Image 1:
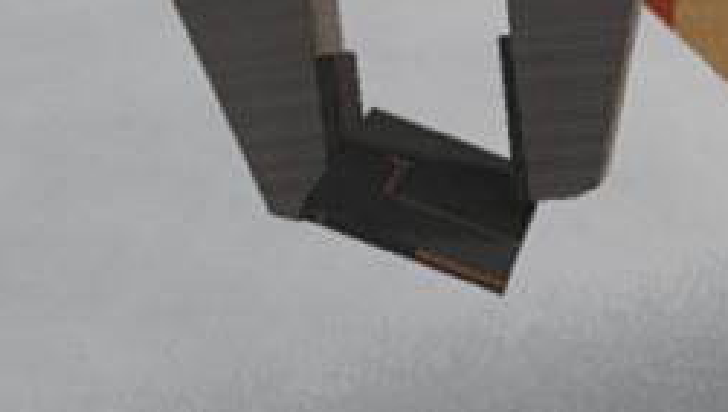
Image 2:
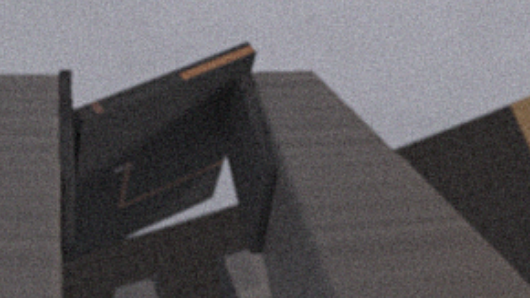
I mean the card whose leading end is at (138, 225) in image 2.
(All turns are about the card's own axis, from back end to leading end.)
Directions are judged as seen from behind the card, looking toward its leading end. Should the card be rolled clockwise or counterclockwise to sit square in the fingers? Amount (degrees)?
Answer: Clockwise, 27°

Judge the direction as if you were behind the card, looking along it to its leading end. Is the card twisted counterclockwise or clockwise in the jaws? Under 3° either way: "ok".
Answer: Counterclockwise

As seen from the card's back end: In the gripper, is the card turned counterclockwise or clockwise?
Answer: Counterclockwise

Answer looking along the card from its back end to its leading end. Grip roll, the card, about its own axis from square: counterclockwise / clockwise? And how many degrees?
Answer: Counterclockwise, 27°
